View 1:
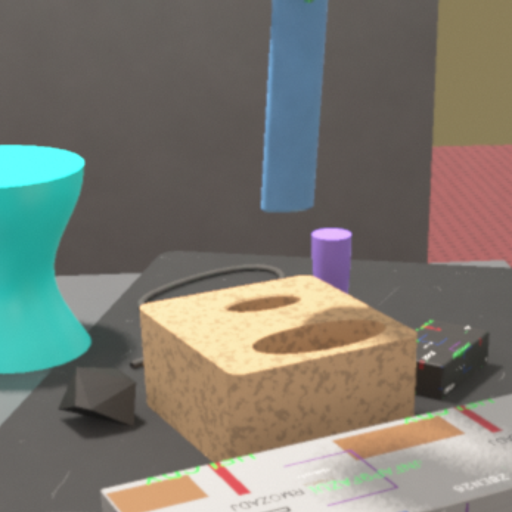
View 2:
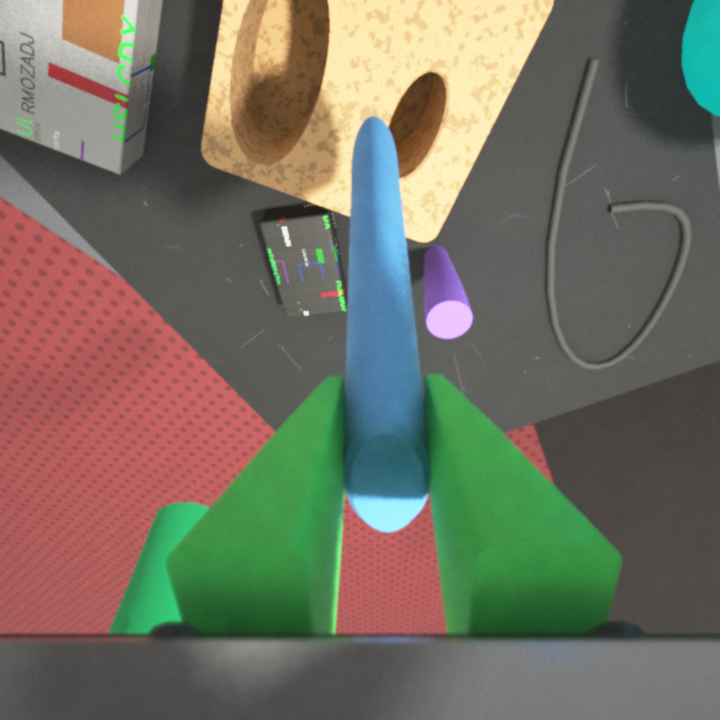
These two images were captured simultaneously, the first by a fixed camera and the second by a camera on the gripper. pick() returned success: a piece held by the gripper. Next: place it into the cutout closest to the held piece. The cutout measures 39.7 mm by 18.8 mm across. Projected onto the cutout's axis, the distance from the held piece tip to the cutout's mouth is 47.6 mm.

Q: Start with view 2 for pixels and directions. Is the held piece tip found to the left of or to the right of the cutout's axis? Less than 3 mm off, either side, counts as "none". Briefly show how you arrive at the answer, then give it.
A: Tip at (374, 173), cutout at (413, 129)
Gap along the axis ≈ 47.6 mm
Pushed straight in, it lands at (374, 131)
Its miss has a component of 39.6 px to the left
Scale that way ≈ 2.63 px/mm
Offset = 39.6 / 2.63 = 15.1 mm
Final answer: Left
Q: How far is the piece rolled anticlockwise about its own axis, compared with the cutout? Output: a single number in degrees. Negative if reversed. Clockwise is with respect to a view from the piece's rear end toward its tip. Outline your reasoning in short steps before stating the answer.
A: Across its tip, its midline runs from (355, 174) to (393, 173)
Matched to the cutout, that would run from (356, 167) to (392, 180)
So it's rolled about 23° anticlockwise
Final answer: 23
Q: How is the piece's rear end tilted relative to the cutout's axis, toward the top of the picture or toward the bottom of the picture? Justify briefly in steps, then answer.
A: Tip at (374, 173)
50 mm back along its center line: (378, 274)
If it were straight, that would be at (375, 248)
The difference has a component of 27.6 px toward the bottom of the picture
At about 3.87 px/mm, that's 27.6 / 3.87 = 7.1 mm
Its rear end leans asin(7.1 / 50) = 8° that way, so its tip points toward the top of the picture
Final answer: Down
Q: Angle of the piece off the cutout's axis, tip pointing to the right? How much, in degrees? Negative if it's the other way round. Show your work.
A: Tip at (374, 173)
50 mm back along its center line: (378, 274)
If it were straight, that would be at (375, 248)
The difference has a component of 3.6 px to the right
At about 4.29 px/mm, that's 3.6 / 4.29 = 0.8 mm
Its rear end leans asin(0.8 / 50) = 1° that way, so its tip points to the left
Final answer: -1
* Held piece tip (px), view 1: (287, 209)
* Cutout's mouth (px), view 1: (264, 302)
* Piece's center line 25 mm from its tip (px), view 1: (291, 152)
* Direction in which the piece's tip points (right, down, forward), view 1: [-0.08, 0.92, 0.37]
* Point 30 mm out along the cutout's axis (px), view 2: (419, 153)
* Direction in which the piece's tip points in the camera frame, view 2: [0.00, -0.74, 0.67]
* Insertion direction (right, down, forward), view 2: [0.02, -0.64, 0.77]
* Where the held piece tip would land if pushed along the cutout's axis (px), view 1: (289, 308)
